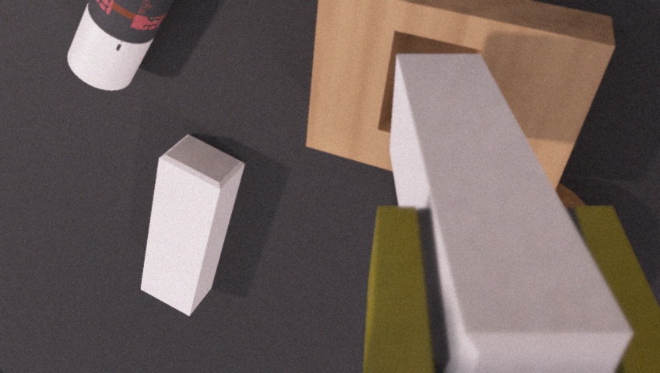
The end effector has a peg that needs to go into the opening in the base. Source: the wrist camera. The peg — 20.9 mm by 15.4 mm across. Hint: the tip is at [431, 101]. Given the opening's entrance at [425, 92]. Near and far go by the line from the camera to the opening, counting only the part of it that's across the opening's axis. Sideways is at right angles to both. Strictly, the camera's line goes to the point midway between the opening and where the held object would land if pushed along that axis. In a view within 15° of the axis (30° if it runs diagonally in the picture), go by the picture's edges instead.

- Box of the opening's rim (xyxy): [377, 30, 482, 150]
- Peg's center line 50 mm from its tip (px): [490, 287]

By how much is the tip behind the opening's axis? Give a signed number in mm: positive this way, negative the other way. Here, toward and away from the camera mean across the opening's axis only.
-4
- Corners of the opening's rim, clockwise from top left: [394, 30], [482, 50], [455, 150], [377, 129]
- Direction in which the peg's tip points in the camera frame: [0.00, -0.59, 0.81]

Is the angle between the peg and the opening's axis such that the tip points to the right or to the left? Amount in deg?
Left, 20.1°

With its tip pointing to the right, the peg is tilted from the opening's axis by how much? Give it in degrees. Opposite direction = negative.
-20.1
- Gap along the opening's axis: 10 mm
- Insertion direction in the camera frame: [0.35, -0.52, 0.78]
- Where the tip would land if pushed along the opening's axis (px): [441, 82]

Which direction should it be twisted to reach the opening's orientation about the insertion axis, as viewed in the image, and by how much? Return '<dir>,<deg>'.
clockwise,5.5

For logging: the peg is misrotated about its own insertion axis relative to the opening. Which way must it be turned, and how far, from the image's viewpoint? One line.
clockwise 5.5 degrees
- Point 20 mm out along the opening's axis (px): [402, 134]
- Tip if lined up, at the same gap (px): [415, 112]
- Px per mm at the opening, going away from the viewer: 4.3

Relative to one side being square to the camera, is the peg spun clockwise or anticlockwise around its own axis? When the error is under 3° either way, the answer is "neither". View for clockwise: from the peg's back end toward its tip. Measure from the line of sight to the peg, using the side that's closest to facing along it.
Clockwise
